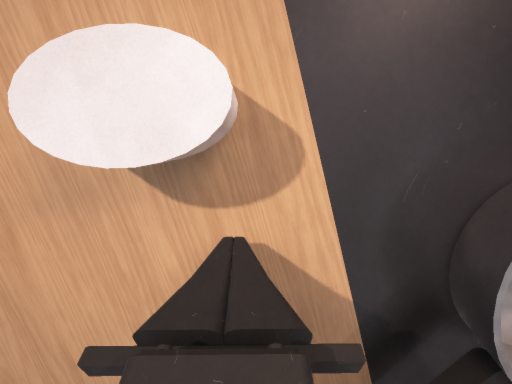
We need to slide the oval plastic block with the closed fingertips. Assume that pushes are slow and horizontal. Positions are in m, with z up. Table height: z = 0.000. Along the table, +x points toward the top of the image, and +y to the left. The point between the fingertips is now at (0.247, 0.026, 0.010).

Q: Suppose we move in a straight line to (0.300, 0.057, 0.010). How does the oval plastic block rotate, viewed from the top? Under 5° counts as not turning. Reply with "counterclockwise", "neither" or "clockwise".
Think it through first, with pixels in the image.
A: The push goes from (234, 240) to (169, 137).
In the image, it goes mostly up.
The center of mass is at (141, 106). Projected to the push's height, it's at (148, 109).
The push's line passes through the center of mass.
Pushing up, through the center of mass, slides it with almost no turn.
Answer: neither

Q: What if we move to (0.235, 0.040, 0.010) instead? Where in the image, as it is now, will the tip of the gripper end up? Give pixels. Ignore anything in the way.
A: (209, 261)
